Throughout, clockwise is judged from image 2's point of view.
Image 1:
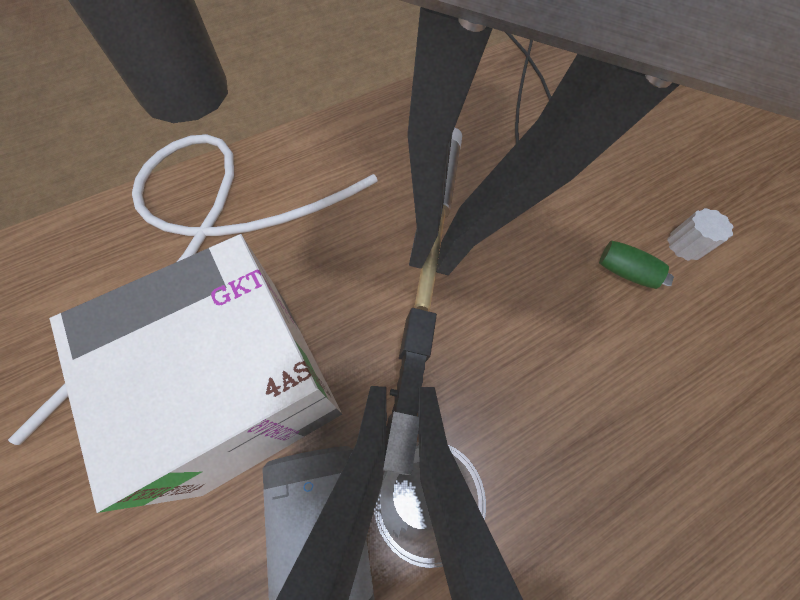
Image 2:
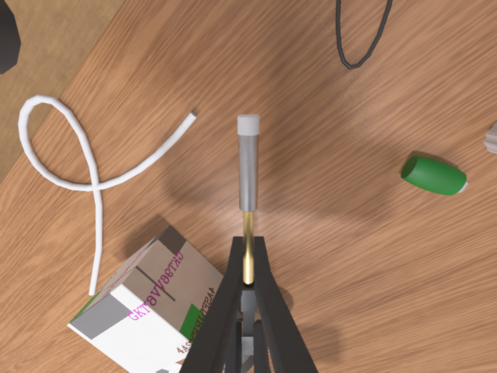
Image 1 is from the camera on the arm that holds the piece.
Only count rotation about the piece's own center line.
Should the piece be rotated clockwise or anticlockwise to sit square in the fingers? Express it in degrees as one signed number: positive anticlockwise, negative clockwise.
-10
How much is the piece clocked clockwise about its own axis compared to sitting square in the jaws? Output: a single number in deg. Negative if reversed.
-10
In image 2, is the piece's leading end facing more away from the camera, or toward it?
toward
